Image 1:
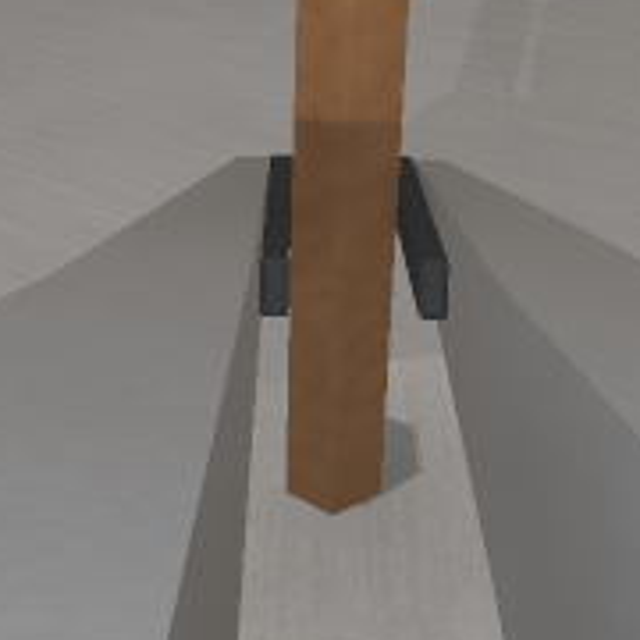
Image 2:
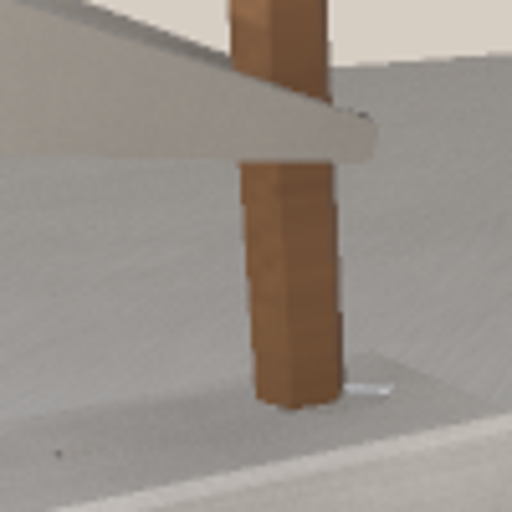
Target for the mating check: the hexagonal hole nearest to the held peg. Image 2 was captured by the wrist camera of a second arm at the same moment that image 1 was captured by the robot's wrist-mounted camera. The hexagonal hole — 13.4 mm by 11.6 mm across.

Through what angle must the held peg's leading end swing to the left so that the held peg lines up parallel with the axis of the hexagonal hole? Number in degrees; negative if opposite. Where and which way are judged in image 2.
-3
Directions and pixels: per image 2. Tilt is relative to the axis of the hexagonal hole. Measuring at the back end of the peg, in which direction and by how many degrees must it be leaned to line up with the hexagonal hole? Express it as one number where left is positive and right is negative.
+3°
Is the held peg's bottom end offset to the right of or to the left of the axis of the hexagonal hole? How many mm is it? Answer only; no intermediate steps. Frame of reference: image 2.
4 mm left
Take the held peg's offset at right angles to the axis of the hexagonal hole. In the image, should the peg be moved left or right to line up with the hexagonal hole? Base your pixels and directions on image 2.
Right
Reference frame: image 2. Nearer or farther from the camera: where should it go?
nearer
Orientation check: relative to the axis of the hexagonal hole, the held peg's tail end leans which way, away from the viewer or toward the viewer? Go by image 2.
toward
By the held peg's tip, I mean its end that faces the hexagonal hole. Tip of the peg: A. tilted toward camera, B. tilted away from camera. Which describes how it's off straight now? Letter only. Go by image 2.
B
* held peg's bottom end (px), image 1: (332, 471)
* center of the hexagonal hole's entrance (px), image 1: (361, 450)
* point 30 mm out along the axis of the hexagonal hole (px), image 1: (322, 222)
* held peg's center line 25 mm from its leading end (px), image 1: (340, 276)
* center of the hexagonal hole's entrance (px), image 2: (336, 399)
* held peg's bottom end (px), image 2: (300, 391)
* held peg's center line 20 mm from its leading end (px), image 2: (291, 232)
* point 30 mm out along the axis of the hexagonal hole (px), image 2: (307, 148)
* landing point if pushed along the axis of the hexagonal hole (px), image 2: (301, 399)
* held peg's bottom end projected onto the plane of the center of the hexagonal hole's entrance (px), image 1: (334, 478)
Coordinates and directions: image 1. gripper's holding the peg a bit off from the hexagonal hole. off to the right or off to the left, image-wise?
to the left
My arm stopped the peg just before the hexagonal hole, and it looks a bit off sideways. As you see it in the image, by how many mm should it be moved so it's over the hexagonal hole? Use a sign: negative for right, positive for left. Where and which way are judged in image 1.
-3 mm
